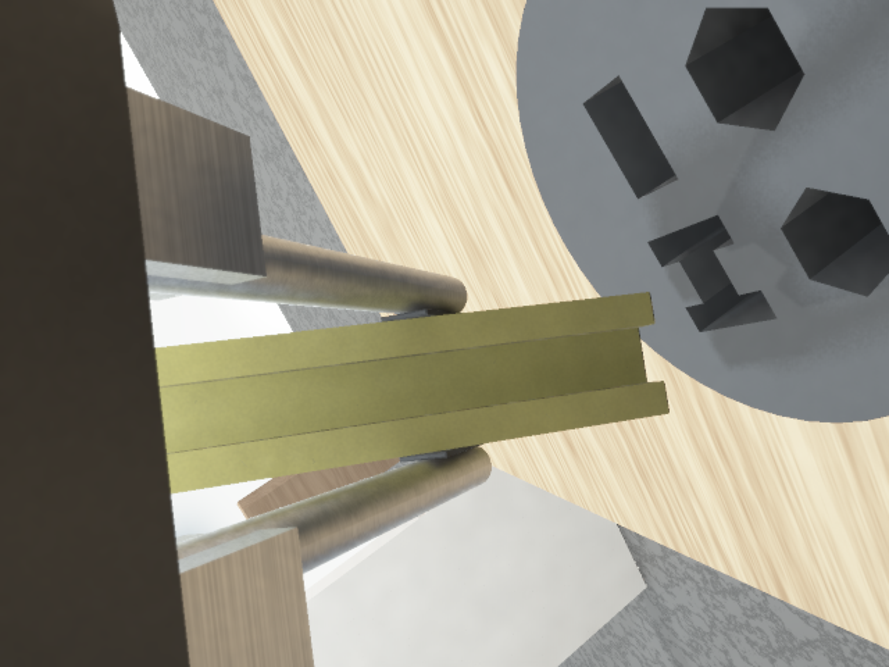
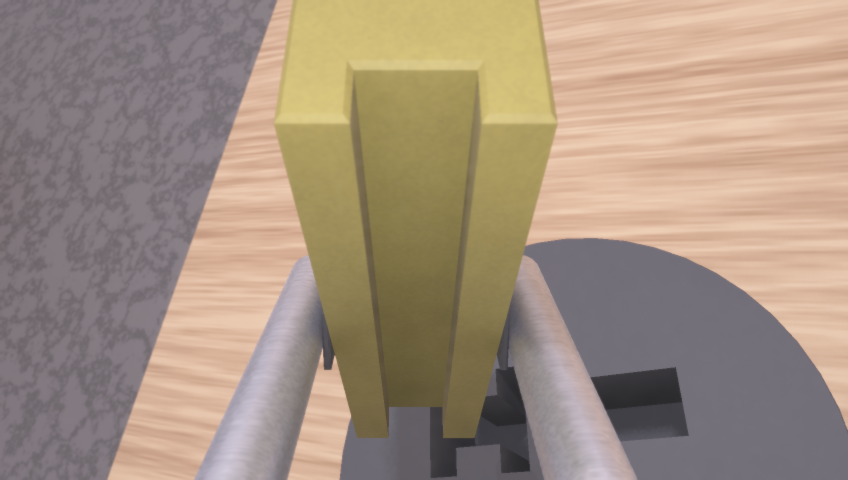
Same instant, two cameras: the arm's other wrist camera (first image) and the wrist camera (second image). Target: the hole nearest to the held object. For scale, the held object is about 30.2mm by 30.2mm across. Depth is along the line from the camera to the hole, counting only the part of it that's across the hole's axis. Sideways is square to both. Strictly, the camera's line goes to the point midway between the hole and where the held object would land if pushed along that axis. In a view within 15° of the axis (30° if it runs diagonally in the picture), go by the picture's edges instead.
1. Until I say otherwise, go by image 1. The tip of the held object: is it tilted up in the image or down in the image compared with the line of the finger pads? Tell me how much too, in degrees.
0 deg
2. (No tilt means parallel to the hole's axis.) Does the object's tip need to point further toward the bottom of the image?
No
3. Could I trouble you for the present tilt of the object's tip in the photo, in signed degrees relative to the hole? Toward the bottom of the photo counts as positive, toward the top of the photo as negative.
+25°
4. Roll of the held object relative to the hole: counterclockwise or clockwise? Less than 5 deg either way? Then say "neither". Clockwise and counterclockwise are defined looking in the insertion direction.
neither
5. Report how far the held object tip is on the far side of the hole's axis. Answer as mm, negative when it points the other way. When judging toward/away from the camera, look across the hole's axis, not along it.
6.1
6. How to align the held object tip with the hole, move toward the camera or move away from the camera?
toward
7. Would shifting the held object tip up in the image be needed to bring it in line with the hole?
yes
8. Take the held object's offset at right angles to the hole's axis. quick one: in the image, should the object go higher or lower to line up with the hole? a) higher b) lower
a
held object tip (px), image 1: (631, 356)
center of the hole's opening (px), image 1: (708, 277)
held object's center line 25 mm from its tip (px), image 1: (544, 368)
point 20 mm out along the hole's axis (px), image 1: (656, 315)
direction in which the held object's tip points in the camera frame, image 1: [0.96, -0.11, 0.26]
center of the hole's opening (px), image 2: (476, 421)
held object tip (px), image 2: (415, 382)
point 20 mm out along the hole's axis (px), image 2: (451, 406)
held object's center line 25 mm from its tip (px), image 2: (415, 345)
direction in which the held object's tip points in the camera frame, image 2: [0.00, 0.54, 0.84]
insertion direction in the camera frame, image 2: [0.42, 0.43, 0.80]
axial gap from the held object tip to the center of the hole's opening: 30.2 mm
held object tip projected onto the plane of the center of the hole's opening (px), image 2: (457, 407)
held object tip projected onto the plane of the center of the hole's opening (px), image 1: (708, 300)
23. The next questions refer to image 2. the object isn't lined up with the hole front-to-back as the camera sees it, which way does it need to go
forward, toward the camera
